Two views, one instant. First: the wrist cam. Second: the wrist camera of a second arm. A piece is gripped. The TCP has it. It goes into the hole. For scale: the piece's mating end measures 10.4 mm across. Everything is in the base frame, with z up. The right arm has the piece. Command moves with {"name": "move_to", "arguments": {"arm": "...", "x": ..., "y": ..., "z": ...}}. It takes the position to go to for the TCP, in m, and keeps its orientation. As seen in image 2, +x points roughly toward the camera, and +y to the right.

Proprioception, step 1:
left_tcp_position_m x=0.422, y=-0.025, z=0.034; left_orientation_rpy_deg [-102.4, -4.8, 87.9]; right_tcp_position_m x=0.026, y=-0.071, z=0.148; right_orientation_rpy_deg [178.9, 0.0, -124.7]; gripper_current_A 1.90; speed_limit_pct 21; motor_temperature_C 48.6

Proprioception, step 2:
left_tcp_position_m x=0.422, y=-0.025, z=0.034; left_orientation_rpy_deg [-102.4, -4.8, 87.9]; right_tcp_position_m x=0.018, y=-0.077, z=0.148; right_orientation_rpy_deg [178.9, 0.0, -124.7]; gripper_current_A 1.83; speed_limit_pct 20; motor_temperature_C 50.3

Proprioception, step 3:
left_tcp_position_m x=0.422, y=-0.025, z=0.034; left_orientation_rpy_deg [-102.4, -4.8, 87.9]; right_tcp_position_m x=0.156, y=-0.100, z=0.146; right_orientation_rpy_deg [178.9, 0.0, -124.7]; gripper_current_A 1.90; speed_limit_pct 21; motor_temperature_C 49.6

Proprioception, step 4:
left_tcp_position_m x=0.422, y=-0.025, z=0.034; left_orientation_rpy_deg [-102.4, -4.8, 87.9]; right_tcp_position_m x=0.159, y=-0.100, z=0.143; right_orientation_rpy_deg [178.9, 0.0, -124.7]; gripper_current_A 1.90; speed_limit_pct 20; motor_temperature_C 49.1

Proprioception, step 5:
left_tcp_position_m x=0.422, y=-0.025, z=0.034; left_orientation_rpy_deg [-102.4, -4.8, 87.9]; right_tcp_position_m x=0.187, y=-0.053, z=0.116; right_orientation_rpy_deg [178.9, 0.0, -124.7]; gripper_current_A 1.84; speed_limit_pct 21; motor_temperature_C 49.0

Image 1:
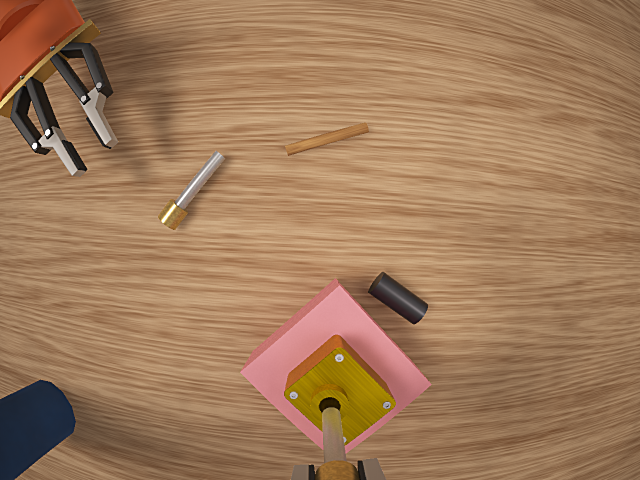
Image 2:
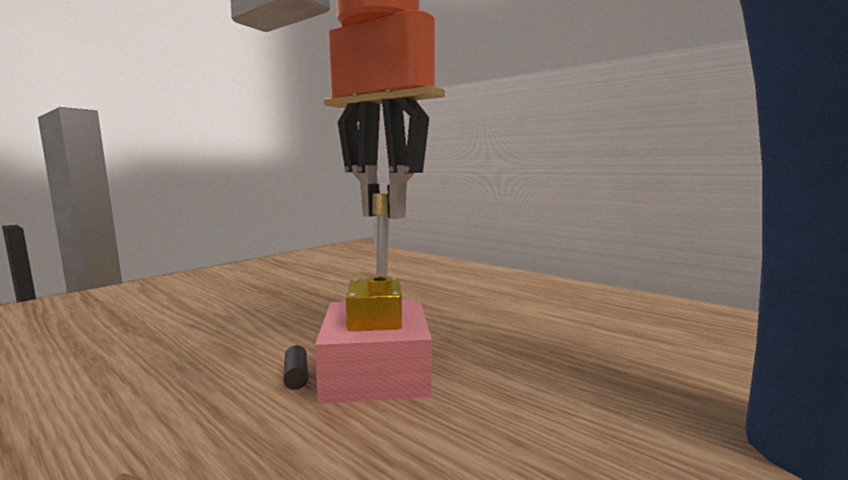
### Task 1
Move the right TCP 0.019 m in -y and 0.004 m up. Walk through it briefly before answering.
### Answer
Now at x=0.187, y=-0.053, z=0.116
Move by x=0.000, y=-0.019, z=0.004
x: 0.187 + 0.000 = 0.187
y: -0.053 - 0.019 = -0.072
z: 0.116 + 0.004 = 0.120
Final answer: {"name": "move_to", "arguments": {"arm": "right", "x": 0.187, "y": -0.072, "z": 0.120}}

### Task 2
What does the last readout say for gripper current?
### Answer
1.84 A
